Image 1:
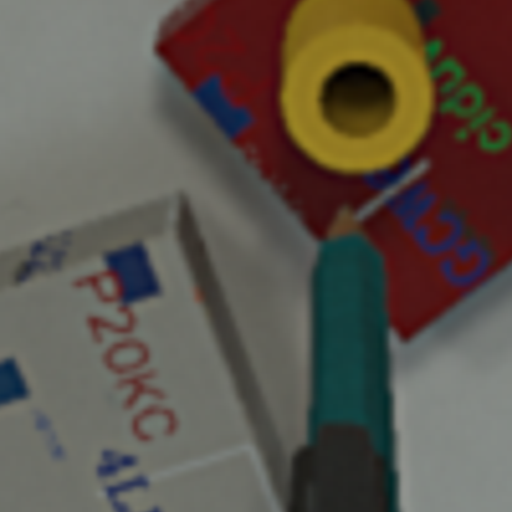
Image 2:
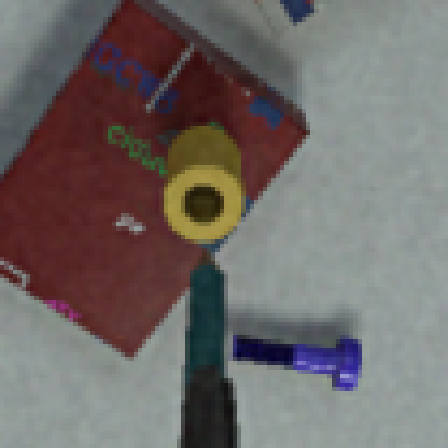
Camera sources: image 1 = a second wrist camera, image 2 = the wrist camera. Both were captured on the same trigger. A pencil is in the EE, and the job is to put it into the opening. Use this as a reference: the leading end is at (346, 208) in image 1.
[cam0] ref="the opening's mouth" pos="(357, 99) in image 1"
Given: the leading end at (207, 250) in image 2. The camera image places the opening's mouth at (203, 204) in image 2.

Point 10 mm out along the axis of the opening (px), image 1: (359, 120)
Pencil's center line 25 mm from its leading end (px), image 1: (348, 293)
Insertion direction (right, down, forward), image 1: [-0.01, -0.40, 0.92]
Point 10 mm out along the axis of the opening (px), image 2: (203, 220)
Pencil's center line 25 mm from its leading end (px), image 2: (206, 296)
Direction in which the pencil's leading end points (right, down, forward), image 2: [0.00, -0.44, 0.90]
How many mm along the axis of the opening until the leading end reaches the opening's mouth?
Hard to tell from this far: about 16 to 45 mm. A closer look would settle it.
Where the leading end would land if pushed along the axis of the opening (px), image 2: (208, 189)
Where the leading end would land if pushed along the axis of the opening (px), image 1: (342, 124)
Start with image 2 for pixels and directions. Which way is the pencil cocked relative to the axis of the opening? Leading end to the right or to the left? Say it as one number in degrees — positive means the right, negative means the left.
0
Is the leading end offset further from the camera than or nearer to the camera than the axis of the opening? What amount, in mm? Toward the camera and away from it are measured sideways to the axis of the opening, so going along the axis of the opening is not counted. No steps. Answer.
3.6 mm nearer
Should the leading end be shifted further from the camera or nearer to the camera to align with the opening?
Further
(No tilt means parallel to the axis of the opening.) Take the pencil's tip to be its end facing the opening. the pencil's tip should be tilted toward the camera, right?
yes
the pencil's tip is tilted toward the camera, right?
no
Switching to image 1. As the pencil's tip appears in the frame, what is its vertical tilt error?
Tip tilted up
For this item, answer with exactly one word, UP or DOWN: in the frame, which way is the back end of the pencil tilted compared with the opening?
DOWN
